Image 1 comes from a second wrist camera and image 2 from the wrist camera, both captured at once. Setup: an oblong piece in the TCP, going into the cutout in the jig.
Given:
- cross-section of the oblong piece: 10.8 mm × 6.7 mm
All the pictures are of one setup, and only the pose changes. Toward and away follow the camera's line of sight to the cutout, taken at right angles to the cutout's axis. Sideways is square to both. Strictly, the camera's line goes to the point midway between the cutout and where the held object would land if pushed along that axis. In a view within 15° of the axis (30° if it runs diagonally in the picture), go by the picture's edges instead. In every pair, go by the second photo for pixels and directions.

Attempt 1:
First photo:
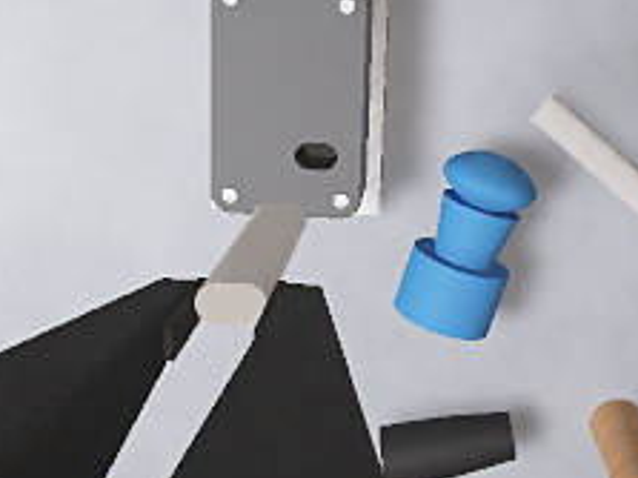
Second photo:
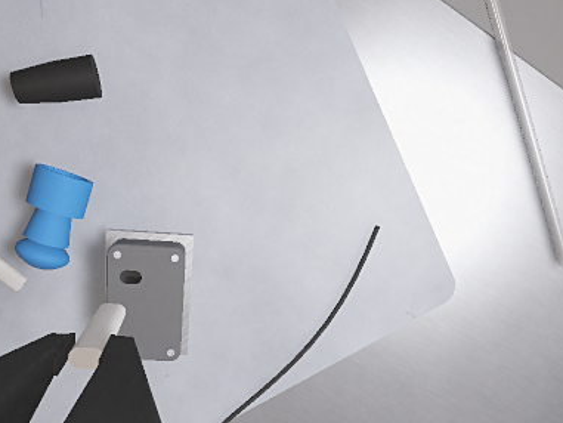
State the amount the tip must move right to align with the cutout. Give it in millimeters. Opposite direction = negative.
0.0

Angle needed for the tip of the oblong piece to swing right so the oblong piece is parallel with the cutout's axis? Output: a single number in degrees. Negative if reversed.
0.0

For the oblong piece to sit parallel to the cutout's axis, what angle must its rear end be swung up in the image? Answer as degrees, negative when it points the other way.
0.0

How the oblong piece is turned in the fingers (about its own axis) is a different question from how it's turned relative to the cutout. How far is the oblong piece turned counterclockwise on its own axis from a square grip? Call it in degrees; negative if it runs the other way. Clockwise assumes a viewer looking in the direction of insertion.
0.0

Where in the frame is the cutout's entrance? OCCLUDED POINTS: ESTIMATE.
[130, 277]

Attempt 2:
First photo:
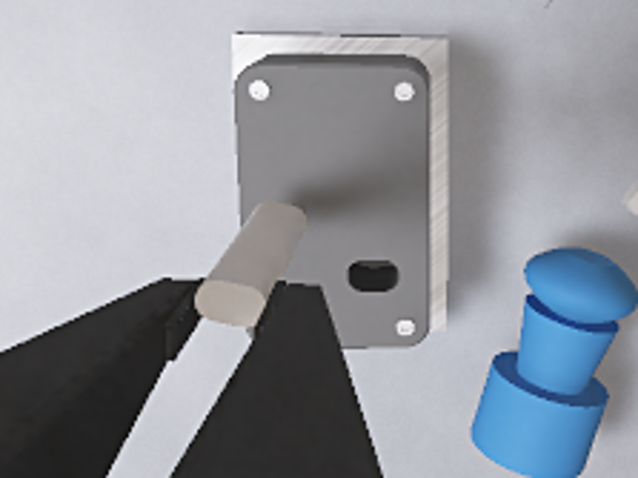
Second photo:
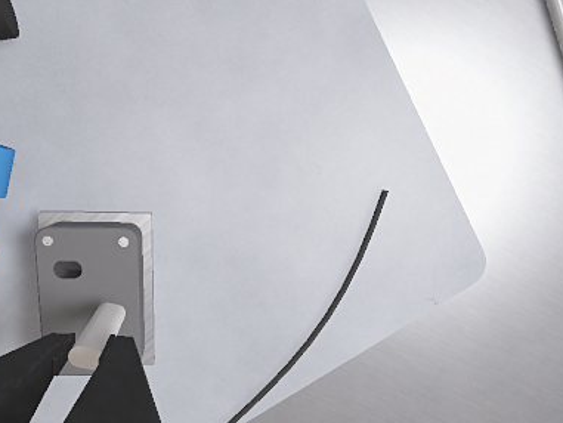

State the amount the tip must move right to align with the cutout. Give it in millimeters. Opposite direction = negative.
-17.7

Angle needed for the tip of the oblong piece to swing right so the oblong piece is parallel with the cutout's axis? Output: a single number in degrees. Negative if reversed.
0.0

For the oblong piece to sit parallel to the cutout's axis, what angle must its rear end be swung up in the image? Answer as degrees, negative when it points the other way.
0.0

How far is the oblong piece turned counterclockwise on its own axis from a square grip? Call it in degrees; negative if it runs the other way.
-9.6

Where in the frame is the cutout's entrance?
[67, 269]

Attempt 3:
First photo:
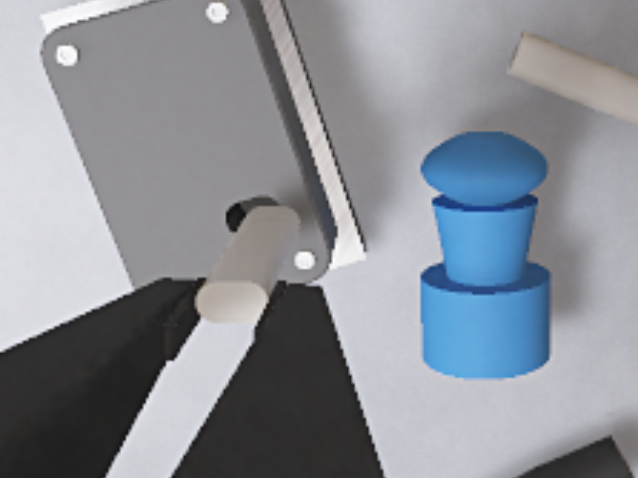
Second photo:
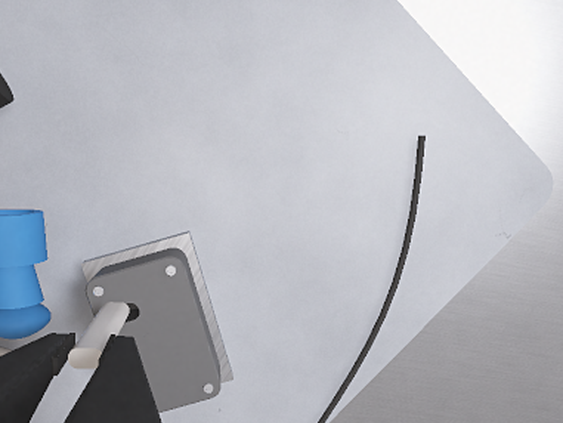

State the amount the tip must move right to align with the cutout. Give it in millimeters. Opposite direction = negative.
3.9

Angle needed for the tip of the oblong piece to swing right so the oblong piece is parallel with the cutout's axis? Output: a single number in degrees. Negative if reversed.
0.1

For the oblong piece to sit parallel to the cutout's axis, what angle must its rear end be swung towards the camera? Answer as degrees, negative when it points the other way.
-0.1

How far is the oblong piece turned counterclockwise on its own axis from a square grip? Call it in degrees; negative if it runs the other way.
2.9

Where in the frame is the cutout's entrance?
[125, 313]
